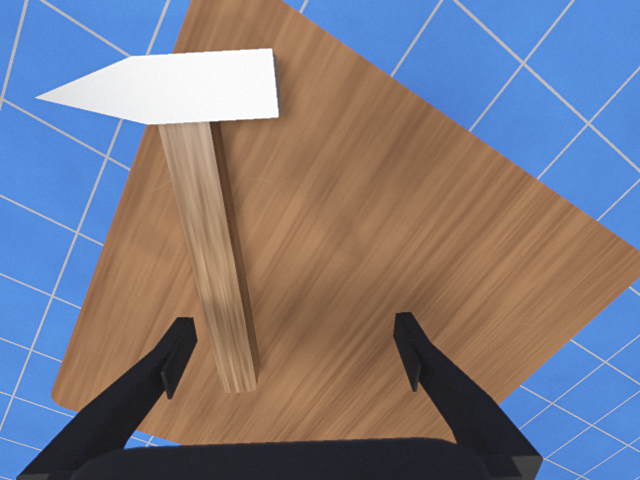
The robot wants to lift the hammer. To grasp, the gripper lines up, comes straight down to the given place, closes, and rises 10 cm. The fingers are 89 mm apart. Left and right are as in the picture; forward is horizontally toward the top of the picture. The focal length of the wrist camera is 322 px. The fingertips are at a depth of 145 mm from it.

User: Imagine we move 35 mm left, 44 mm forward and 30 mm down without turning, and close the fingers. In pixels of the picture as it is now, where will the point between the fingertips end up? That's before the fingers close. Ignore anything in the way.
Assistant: (221, 213)

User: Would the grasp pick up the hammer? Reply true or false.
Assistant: true

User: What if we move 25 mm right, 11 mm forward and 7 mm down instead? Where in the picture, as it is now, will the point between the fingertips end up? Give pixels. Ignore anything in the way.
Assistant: (351, 294)

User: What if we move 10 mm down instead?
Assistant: (296, 313)
